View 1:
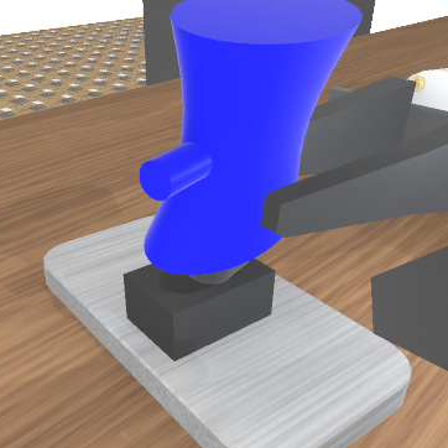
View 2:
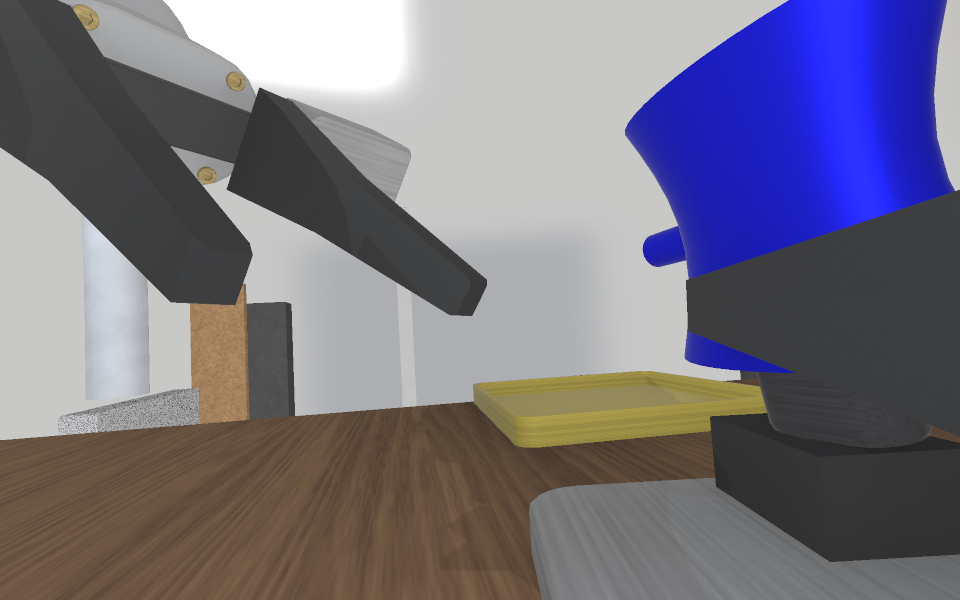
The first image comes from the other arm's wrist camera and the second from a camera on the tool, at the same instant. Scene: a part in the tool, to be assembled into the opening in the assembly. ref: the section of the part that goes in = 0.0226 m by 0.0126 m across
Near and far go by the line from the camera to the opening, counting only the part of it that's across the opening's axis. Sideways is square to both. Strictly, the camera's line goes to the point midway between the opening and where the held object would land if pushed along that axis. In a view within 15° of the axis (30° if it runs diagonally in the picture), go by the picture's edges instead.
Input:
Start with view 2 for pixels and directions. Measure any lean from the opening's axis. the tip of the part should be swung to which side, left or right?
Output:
left
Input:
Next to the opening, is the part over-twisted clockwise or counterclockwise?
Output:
counterclockwise
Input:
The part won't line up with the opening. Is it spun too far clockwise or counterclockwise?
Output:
It's spun 18° too far counterclockwise.
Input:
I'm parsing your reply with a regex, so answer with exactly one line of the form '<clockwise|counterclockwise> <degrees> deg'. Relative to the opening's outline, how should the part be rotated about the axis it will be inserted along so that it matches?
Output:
clockwise 18 deg
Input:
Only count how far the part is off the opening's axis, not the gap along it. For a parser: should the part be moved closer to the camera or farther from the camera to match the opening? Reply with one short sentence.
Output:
It should be moved farther from the camera.
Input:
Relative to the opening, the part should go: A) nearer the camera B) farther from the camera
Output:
B
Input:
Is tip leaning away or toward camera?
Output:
away
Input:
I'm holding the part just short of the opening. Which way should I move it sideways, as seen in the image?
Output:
Left.
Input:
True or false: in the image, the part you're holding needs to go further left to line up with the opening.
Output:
True
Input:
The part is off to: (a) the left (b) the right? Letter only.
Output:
b
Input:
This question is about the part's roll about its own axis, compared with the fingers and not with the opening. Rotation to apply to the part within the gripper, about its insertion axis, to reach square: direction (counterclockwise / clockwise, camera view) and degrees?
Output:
clockwise, 18°
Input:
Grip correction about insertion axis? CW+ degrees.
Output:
+18°
